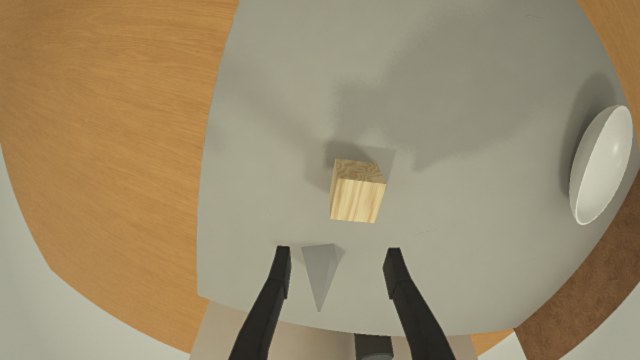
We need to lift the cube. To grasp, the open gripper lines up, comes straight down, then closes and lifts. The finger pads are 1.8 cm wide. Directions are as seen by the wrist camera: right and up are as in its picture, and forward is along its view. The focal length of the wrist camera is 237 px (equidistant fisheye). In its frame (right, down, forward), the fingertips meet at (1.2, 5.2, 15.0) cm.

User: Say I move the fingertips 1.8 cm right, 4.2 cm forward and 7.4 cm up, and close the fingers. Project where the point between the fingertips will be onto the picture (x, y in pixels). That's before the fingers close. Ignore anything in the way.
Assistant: (356, 153)

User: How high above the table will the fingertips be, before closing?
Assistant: 2.1 cm

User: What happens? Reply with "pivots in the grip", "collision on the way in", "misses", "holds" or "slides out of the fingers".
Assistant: misses
